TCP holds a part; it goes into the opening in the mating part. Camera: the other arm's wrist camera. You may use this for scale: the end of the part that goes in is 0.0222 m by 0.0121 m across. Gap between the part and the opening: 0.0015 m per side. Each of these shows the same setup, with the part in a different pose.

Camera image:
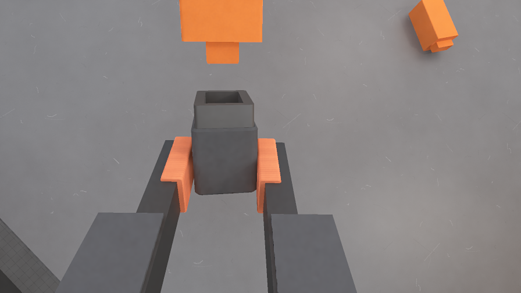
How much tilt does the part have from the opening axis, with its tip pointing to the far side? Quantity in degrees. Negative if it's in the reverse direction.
0.0
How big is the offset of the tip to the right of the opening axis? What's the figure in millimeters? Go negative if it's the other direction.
0.0

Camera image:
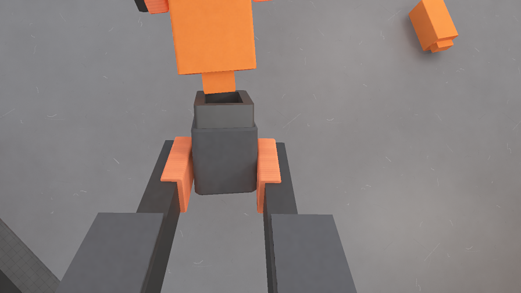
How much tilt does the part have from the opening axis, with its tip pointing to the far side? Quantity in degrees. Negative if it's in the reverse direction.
-7.1
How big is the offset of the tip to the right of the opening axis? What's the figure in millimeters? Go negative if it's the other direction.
-1.2

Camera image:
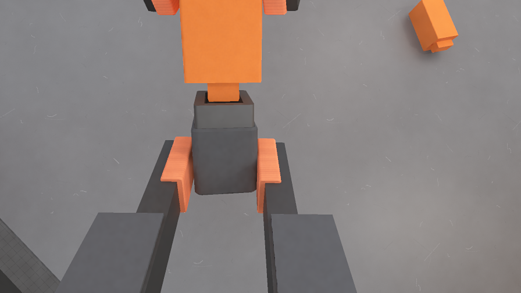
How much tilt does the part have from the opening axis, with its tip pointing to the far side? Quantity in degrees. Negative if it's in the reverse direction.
0.0
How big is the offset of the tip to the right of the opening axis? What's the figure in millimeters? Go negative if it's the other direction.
0.0

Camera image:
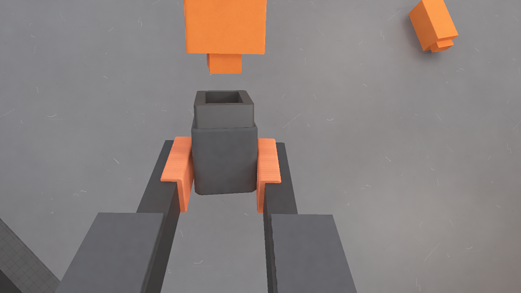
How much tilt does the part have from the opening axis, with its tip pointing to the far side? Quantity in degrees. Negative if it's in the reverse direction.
+1.6
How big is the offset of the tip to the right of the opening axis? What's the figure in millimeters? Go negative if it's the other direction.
+0.3

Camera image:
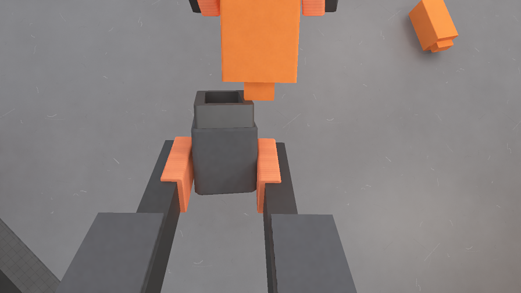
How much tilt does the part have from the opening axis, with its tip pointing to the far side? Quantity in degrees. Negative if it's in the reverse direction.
0.0
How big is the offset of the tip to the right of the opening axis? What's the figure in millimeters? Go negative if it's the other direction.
+15.7

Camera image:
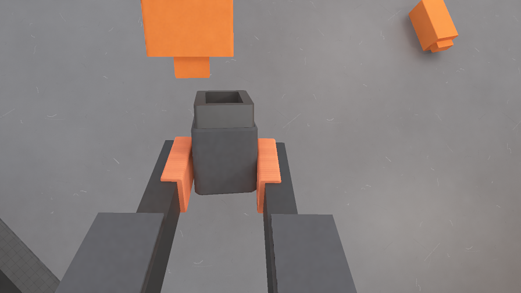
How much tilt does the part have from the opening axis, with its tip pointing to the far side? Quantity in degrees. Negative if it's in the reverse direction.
+3.0
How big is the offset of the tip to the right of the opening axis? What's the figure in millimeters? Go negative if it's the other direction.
-11.3
